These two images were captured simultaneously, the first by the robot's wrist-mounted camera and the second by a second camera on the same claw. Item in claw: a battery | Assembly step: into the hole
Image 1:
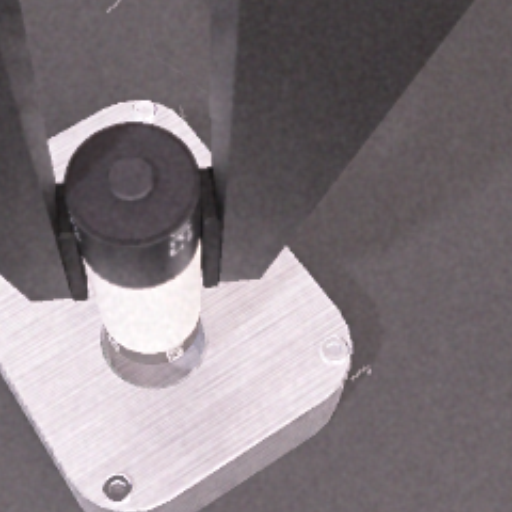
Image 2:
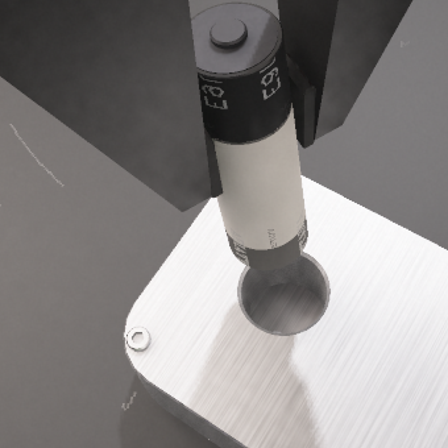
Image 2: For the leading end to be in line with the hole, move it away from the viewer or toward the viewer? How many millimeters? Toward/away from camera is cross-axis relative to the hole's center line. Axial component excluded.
3.7 mm toward
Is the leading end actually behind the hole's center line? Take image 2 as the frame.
yes
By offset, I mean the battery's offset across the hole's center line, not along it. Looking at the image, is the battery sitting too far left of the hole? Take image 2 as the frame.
Yes
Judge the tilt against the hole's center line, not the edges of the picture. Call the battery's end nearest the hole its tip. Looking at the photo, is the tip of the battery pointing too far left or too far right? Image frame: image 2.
It's pointing too far right.
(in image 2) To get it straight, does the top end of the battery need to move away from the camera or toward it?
Toward
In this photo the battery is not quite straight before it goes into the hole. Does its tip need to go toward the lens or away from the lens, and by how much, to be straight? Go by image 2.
Away from the lens, 6.6°
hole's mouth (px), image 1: x=154, y=337
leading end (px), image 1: x=152, y=318
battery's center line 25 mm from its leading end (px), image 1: x=143, y=262
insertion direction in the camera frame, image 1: [0.08, 0.48, 0.88]
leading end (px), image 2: x=268, y=235
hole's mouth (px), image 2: x=283, y=290
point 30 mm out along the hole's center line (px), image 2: x=276, y=221
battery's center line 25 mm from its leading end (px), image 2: x=251, y=151
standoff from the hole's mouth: 17.2 mm
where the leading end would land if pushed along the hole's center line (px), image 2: x=272, y=273
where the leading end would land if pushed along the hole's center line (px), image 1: x=156, y=360
